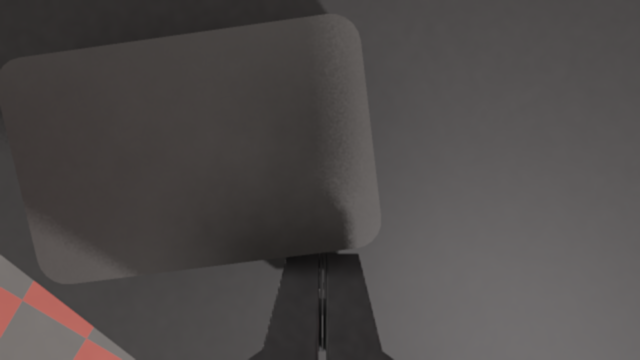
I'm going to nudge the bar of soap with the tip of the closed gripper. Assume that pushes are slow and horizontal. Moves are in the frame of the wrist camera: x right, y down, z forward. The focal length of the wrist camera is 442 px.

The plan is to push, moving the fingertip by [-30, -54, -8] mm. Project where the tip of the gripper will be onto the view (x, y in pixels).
[218, 90]

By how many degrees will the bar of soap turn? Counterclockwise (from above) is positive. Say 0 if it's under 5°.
25
